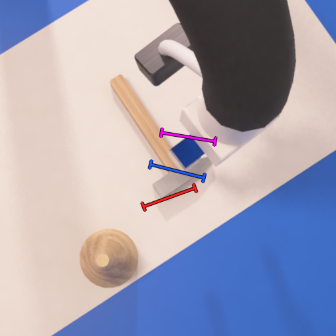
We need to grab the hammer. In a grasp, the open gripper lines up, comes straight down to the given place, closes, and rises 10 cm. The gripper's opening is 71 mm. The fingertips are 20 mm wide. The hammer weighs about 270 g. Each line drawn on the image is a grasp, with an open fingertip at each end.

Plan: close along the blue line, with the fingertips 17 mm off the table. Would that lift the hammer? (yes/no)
yes
